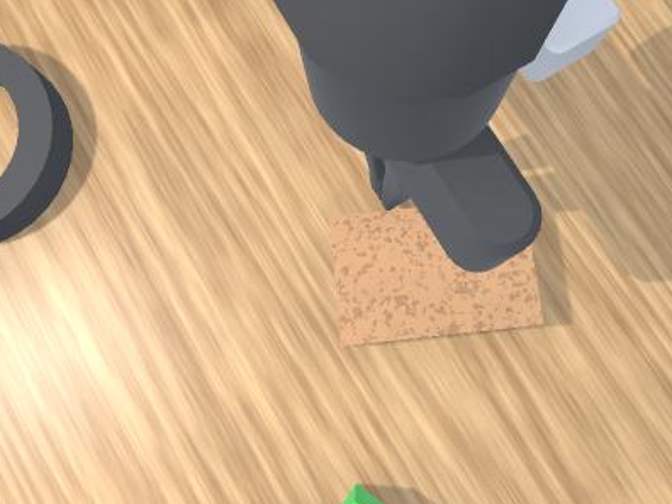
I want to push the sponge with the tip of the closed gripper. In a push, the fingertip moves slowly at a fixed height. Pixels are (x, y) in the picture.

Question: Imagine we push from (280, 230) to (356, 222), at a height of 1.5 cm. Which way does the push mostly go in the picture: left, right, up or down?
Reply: right

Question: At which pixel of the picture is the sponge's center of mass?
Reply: (432, 272)

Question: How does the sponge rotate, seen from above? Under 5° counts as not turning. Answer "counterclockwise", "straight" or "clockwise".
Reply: clockwise
